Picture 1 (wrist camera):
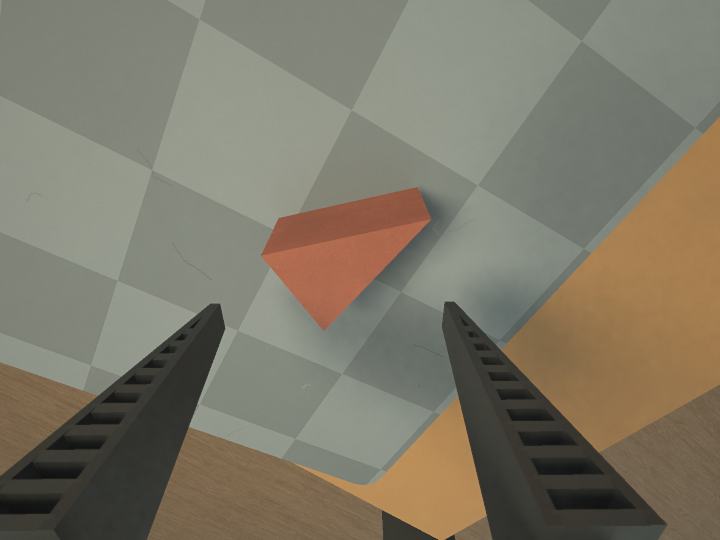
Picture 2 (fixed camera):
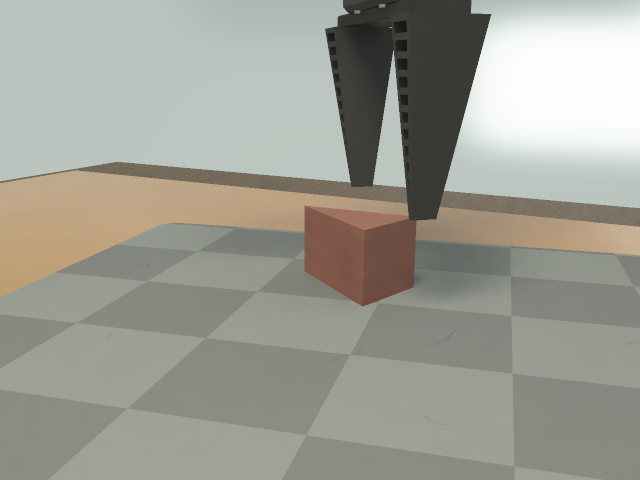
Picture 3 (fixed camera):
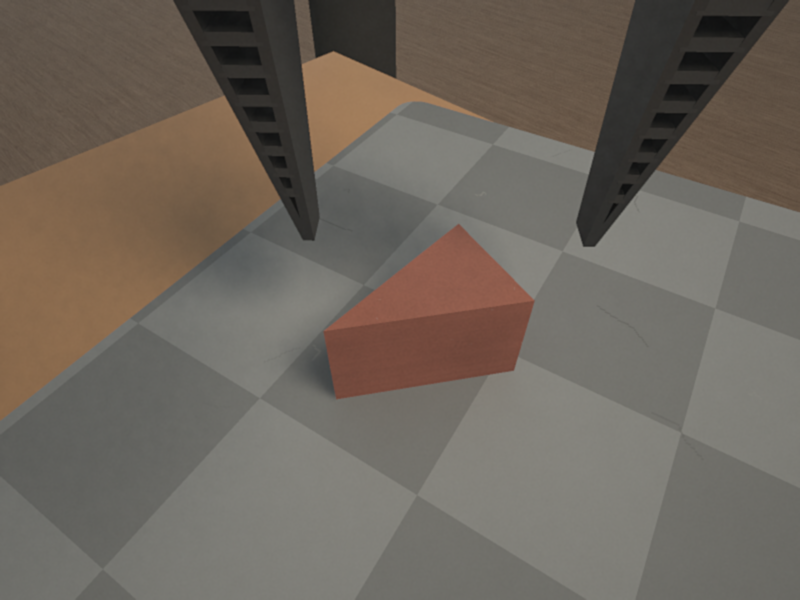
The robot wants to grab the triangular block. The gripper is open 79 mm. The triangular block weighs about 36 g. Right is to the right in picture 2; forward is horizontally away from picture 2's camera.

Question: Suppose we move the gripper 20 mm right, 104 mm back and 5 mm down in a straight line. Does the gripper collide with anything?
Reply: No
